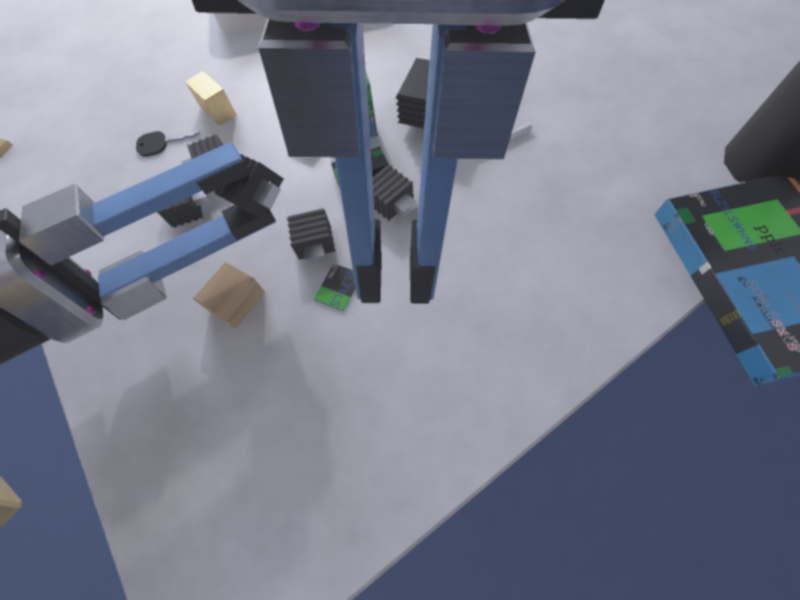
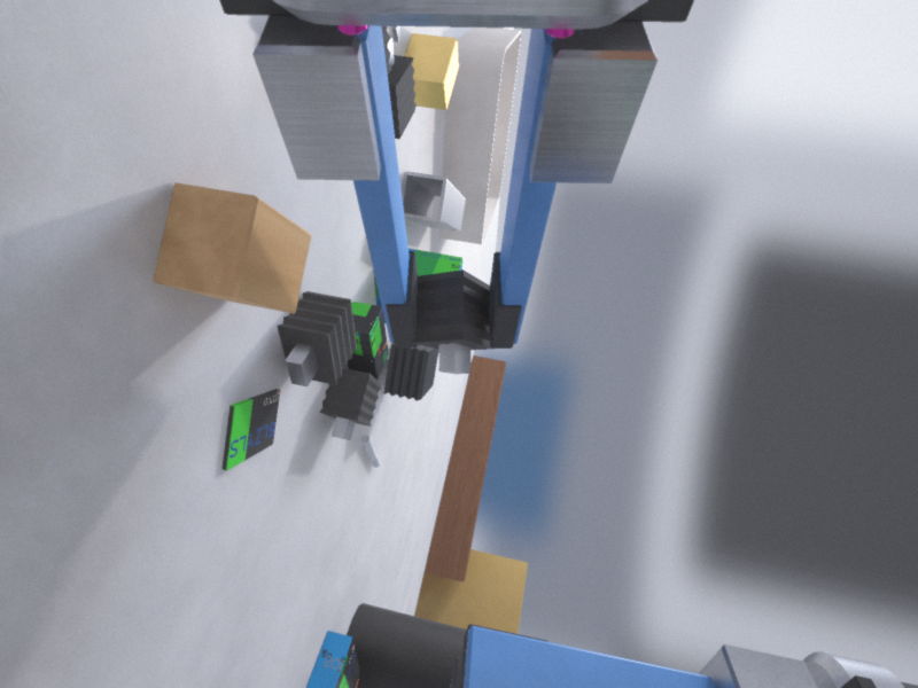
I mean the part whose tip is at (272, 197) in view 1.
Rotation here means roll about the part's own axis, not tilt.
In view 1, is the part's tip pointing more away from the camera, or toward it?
toward

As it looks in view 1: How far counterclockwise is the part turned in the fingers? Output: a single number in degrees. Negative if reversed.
27.5
